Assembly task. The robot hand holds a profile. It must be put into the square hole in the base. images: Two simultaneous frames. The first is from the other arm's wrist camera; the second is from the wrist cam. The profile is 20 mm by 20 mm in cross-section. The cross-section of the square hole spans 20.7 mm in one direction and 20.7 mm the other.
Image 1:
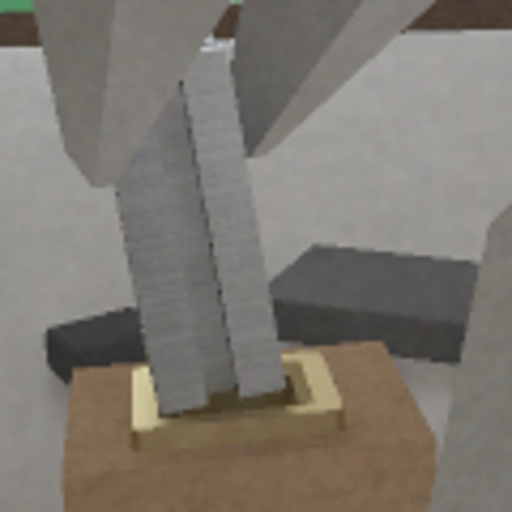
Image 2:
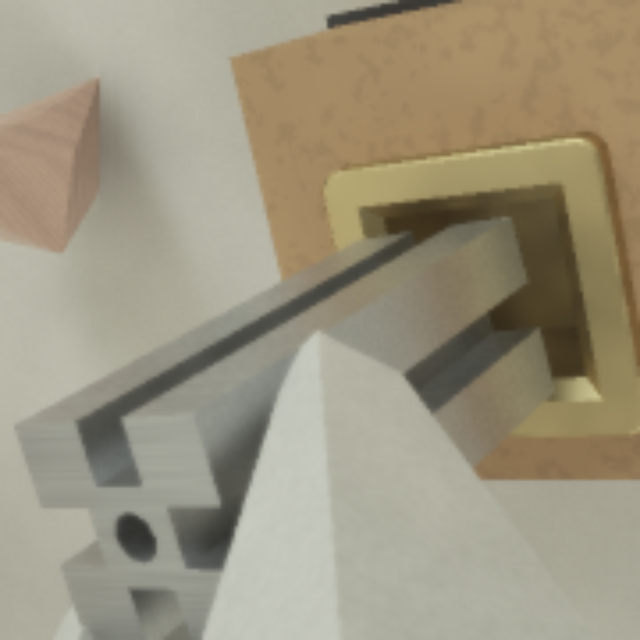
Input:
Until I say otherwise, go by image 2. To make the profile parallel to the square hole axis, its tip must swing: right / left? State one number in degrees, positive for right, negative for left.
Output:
-6
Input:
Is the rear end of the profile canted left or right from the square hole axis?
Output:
Left
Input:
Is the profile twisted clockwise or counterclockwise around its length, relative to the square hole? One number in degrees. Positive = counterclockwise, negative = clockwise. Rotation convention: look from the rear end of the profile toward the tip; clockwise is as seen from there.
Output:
4
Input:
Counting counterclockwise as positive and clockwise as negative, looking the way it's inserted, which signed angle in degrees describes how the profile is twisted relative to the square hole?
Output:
4°
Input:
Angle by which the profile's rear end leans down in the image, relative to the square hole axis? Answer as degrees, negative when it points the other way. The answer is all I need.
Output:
1
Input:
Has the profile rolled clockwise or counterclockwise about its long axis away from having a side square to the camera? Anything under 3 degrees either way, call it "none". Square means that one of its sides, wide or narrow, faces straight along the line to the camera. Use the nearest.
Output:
Clockwise
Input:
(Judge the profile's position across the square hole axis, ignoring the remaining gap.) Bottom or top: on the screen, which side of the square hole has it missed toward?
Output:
bottom
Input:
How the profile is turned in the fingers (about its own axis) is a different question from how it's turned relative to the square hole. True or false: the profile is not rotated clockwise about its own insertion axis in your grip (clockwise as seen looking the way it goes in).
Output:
False
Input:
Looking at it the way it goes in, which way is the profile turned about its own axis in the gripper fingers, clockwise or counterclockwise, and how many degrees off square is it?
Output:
31° clockwise
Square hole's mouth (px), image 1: (232, 387)
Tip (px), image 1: (216, 383)
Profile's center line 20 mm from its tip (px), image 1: (194, 265)
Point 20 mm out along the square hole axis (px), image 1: (223, 268)
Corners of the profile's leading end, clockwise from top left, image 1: (151, 379), (267, 354), (286, 388), (160, 415)
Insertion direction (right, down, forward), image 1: [0.05, 0.97, 0.23]
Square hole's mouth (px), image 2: (476, 301)
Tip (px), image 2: (453, 313)
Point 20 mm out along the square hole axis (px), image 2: (404, 364)
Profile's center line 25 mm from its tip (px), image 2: (335, 397)
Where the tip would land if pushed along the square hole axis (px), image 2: (457, 310)
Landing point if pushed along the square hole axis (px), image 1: (217, 390)
